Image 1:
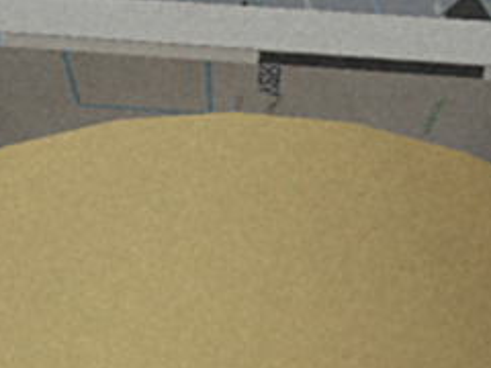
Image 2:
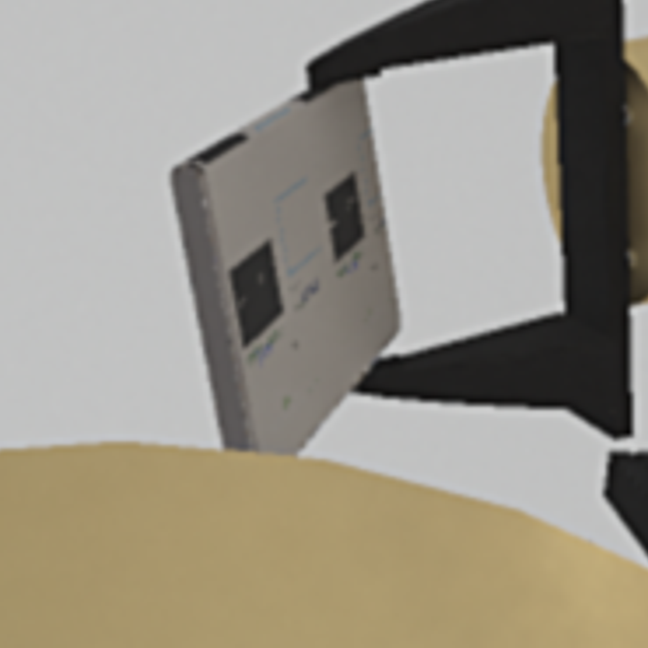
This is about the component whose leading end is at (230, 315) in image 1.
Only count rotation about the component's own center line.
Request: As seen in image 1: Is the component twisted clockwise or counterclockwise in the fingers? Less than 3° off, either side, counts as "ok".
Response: Clockwise
